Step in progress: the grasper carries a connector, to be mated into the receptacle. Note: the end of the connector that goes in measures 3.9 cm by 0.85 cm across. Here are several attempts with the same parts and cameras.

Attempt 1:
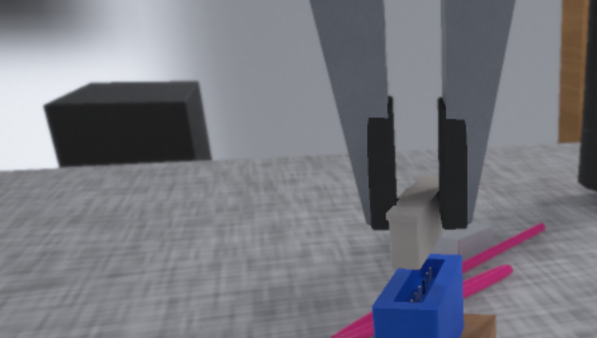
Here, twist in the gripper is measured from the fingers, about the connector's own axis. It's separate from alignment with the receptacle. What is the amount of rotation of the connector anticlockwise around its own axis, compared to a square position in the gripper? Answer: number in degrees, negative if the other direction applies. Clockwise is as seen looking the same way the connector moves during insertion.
-16

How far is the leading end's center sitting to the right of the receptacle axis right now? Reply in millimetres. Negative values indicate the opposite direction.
0.7

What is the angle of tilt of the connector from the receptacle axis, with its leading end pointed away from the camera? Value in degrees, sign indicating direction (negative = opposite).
3

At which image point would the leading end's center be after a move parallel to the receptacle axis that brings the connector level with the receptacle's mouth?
[423, 284]

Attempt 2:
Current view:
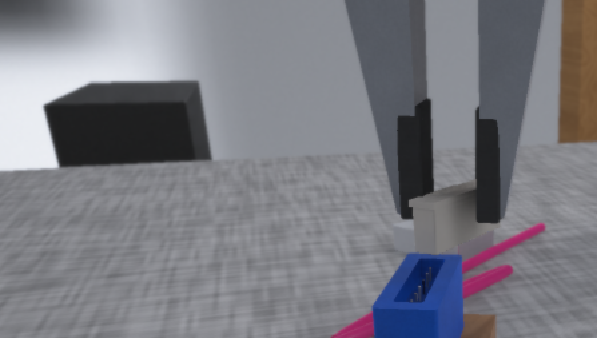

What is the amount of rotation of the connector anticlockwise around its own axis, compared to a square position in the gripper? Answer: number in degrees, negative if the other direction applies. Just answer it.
-25

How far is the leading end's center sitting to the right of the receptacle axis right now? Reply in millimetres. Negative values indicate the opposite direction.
13.3

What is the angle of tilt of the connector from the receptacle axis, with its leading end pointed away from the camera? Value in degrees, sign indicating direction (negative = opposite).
-2

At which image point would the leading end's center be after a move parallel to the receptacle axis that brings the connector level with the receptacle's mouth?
[461, 269]

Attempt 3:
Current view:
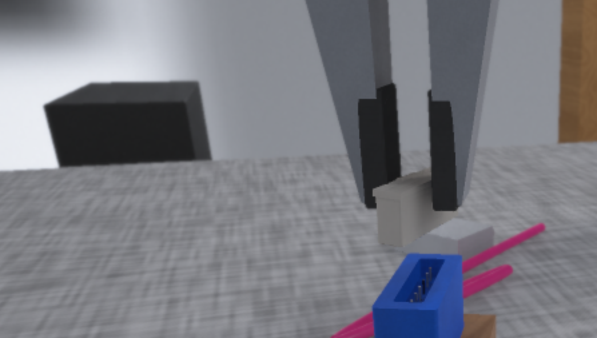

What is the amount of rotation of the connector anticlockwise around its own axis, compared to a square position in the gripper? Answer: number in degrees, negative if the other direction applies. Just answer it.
-16

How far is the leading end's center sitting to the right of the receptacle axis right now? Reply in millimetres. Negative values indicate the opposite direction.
0.7

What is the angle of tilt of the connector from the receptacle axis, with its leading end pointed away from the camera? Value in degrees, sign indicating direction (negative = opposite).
0

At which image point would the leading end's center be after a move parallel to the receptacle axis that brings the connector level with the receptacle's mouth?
[423, 275]

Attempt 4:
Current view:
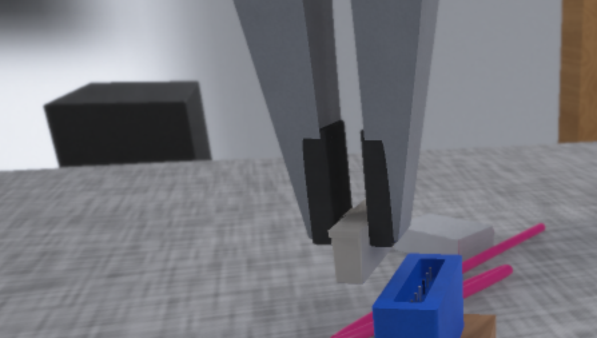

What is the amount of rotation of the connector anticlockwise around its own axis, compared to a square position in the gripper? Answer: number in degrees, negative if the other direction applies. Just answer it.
0

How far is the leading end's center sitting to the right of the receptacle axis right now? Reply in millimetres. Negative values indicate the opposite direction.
-16.4

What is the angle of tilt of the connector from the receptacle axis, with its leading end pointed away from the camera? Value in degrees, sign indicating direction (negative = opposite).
0

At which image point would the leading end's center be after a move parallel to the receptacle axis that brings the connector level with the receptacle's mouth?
[369, 276]

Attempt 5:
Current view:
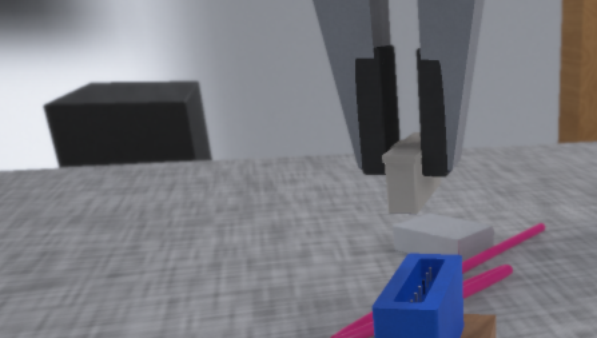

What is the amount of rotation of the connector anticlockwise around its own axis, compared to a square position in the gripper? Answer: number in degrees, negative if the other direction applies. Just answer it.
0

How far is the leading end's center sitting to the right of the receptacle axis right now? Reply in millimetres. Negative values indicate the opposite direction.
0.0

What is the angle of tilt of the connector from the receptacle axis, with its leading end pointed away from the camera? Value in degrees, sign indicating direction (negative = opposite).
0

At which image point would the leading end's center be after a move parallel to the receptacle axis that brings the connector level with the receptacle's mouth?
[421, 278]

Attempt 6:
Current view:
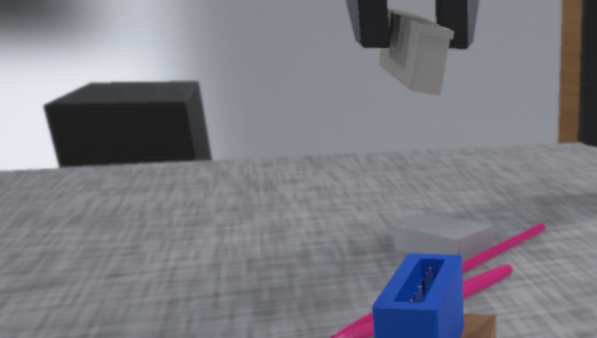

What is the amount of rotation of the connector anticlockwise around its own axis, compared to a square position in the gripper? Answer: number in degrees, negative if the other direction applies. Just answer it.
13

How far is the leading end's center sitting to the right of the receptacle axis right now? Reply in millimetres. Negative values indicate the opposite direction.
-0.9

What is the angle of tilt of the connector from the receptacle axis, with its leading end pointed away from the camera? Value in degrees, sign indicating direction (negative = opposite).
3

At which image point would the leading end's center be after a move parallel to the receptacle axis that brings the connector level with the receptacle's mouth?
[418, 282]

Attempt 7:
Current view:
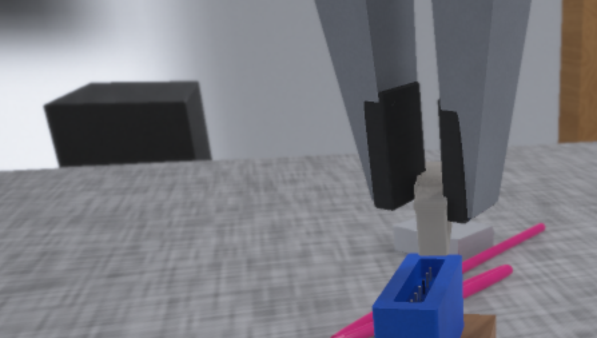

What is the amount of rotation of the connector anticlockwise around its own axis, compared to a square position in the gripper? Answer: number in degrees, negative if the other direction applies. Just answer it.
28

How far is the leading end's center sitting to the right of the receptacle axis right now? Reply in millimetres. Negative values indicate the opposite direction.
5.9

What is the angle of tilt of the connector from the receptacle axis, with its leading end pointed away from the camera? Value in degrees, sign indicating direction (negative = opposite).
5

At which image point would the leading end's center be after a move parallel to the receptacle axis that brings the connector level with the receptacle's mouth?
[439, 279]
